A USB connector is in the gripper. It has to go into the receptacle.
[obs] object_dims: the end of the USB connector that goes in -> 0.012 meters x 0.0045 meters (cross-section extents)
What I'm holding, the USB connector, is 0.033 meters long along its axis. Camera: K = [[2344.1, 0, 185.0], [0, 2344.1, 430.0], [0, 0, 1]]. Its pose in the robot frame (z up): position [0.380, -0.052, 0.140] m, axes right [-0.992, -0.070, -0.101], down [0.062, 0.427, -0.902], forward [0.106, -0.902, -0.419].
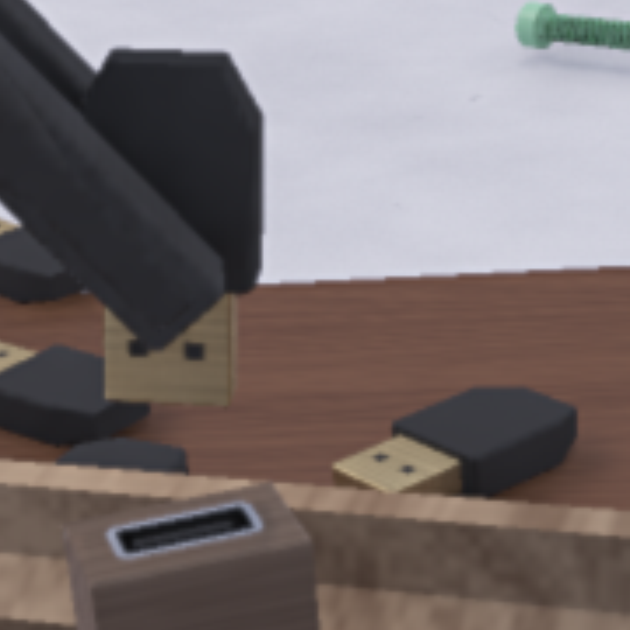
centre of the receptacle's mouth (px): (184, 530)
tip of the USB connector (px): (170, 395)
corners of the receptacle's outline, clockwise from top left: (113, 531), (241, 505), (256, 528), (125, 555)
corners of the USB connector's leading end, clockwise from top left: (113, 382), (235, 388), (229, 408), (104, 401)
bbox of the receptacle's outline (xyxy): [113, 505, 256, 555]
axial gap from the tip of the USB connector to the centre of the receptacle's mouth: 10.6 mm
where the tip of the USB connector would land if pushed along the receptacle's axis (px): (181, 493)
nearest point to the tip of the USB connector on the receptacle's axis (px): (172, 429)

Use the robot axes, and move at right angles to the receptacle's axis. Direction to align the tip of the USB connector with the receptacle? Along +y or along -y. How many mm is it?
+y, 7.8 mm

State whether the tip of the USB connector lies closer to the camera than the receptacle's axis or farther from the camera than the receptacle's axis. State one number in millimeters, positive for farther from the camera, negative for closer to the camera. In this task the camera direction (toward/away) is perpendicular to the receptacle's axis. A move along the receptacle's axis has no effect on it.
+7.8

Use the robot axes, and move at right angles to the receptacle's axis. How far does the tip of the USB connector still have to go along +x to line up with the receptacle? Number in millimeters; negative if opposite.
-0.8

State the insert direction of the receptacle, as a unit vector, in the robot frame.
[0.00, 0.00, -1.00]

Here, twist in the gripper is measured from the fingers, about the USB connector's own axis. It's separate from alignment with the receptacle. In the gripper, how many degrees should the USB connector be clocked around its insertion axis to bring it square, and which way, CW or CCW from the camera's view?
10° CCW

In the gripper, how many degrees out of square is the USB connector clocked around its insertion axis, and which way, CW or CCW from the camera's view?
10° CW

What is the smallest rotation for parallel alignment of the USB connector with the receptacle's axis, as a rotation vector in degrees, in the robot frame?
[0, 5, 0]

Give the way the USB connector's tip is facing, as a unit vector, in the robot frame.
[0.09, 0.00, -1.00]

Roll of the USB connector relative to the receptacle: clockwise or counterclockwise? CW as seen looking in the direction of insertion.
clockwise
